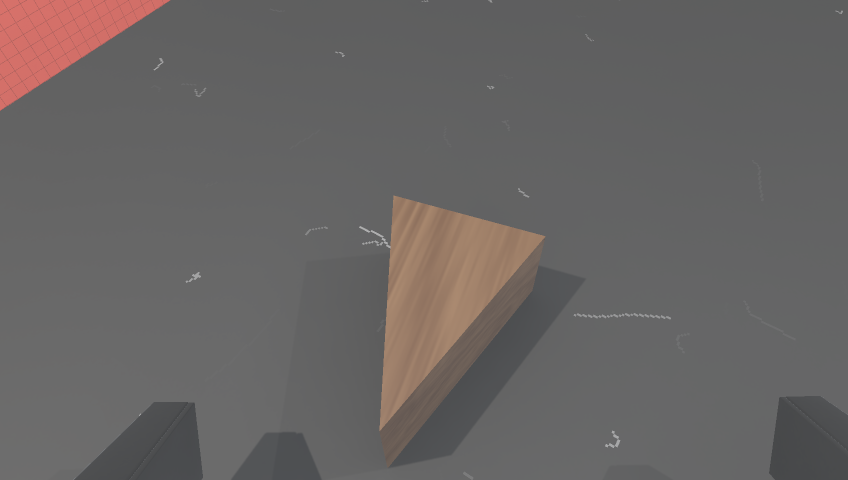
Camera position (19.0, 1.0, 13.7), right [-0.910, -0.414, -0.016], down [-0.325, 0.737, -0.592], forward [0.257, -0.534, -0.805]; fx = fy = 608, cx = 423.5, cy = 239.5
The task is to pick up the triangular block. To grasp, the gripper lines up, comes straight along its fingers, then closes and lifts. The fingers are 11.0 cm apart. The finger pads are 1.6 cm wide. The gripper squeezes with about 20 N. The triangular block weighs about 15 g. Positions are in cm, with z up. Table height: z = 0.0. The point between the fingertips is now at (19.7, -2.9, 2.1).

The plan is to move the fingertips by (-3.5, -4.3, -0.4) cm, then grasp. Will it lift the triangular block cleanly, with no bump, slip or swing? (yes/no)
no

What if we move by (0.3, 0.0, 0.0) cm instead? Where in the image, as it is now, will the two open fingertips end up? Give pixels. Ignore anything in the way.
(187, 434) and (757, 429)
